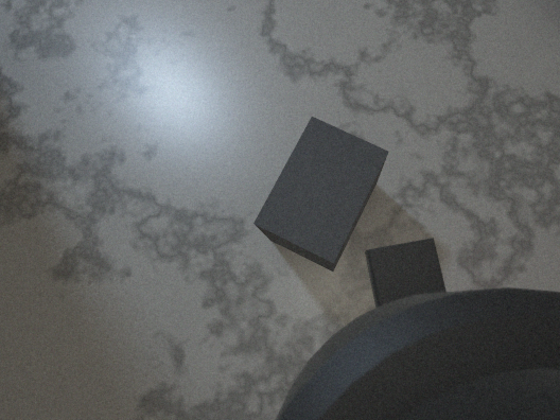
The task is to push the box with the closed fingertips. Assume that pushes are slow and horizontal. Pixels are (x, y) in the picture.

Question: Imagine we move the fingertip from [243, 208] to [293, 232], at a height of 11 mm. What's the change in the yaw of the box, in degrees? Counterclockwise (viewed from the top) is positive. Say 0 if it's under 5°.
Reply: 30
